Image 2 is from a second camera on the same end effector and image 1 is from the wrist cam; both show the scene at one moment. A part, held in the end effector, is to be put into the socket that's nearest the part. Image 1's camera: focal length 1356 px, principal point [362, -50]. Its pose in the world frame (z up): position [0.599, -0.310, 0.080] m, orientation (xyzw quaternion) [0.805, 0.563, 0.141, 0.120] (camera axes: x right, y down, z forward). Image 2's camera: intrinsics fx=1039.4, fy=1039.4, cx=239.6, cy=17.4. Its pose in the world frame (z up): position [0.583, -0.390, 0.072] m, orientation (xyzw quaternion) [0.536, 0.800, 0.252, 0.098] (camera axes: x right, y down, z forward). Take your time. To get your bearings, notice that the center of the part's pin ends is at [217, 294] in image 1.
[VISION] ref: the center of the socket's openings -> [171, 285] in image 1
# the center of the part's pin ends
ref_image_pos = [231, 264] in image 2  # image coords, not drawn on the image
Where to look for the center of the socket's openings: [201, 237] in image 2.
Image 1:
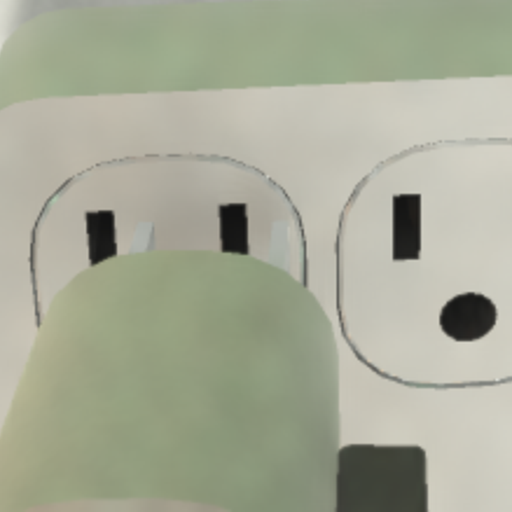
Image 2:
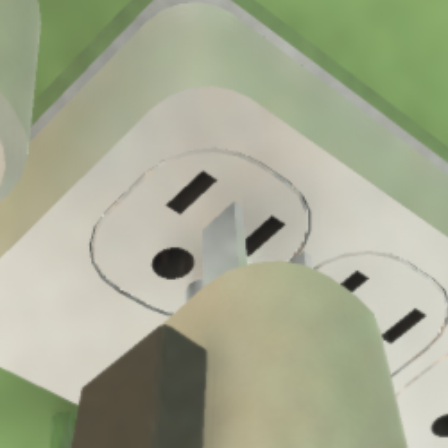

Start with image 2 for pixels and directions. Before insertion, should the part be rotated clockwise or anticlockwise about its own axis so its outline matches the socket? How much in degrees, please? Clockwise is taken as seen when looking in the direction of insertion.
0°
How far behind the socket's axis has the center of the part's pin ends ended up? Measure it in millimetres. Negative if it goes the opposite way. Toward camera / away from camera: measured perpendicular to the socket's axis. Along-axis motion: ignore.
+2.9
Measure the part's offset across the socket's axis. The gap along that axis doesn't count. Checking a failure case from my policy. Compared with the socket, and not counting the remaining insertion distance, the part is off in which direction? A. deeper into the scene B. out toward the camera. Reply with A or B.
A
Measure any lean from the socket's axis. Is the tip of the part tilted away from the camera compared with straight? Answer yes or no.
yes
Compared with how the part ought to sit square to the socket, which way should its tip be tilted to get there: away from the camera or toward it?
Toward it
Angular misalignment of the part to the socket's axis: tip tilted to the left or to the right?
Right
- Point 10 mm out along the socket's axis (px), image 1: [167, 349]
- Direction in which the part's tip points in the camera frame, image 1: [0.00, -0.35, 0.94]
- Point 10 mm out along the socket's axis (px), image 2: [207, 291]
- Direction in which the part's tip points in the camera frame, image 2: [-0.05, -0.45, 0.89]
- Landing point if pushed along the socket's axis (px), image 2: [229, 249]
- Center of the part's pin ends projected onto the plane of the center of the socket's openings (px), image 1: [217, 276]
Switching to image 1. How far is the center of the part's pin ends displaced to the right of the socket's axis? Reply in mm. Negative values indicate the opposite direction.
+4.5
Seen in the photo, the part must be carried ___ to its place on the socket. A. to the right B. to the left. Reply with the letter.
B
